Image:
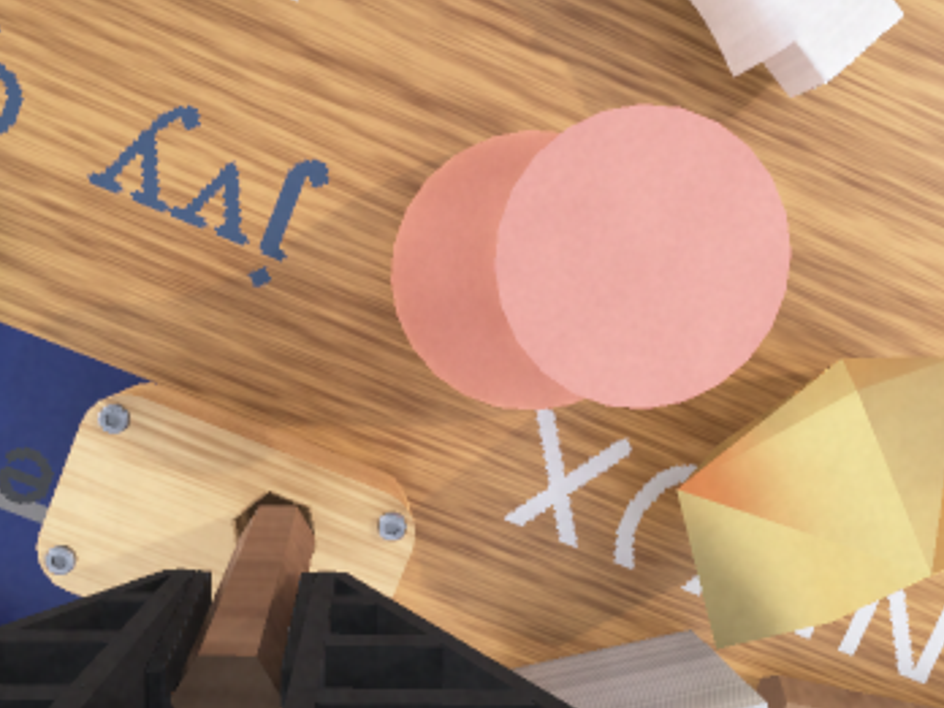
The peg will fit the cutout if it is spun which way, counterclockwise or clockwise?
clockwise

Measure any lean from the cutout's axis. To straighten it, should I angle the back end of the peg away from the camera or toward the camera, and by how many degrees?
Toward the camera, 4 degrees

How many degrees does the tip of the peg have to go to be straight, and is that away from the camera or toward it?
4°, away from the camera

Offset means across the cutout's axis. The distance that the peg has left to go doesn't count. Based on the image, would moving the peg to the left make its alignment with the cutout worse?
No

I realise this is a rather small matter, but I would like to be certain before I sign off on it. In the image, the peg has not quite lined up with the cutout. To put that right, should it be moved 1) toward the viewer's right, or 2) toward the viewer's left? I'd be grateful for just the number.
2
